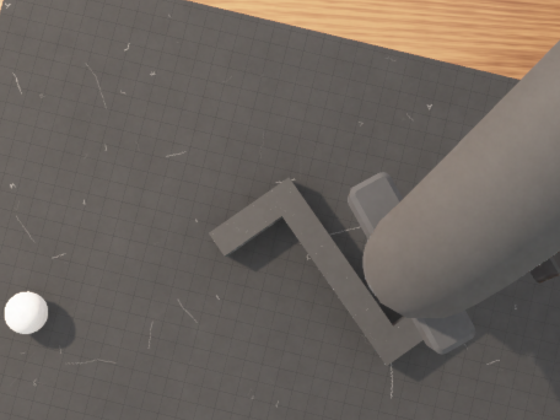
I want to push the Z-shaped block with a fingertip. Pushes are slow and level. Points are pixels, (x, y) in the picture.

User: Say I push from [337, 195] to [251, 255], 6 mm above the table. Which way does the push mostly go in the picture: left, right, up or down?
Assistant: left

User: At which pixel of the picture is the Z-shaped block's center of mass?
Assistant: [336, 270]

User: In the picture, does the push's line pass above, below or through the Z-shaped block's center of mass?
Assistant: Above it

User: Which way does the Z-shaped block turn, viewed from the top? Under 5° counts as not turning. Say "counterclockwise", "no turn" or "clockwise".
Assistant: counterclockwise
